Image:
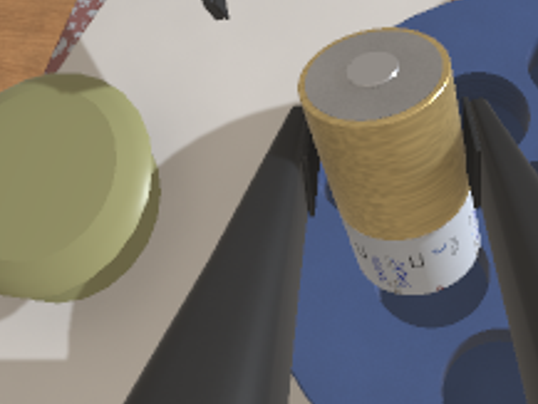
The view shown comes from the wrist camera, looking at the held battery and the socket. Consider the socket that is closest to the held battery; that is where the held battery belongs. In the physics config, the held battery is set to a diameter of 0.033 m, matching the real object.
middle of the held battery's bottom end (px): (417,245)
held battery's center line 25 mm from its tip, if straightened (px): (411,211)
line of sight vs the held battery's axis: 38°
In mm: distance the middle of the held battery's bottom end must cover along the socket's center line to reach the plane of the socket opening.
Can't tell exactly at this size: roughly 16 to 39 mm. A closer look would settle it.
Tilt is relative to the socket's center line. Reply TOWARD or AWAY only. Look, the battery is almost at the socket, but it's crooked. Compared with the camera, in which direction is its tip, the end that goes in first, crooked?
TOWARD
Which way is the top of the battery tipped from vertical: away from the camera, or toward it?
away
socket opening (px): (431,272)
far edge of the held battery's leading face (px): (410,200)
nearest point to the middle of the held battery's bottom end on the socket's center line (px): (426,244)
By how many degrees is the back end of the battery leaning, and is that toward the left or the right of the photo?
2°, toward the left.
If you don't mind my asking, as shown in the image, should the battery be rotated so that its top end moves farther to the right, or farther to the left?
Its top end should move 2° farther to the right.
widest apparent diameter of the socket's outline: 117 px
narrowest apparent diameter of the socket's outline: 107 px
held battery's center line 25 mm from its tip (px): (401,184)
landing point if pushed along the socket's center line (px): (423,273)
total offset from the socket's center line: 2 mm
